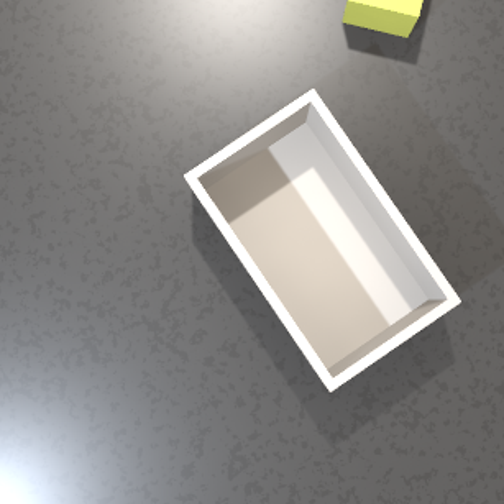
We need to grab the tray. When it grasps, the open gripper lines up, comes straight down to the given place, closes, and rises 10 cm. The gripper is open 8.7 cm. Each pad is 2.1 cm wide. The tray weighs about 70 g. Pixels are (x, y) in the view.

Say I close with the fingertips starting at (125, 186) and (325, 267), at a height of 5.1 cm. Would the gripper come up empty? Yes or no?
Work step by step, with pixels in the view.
Way in: clear.
Between the pads: nothing. They close 0.4 cm short of it.
Answer: Yes
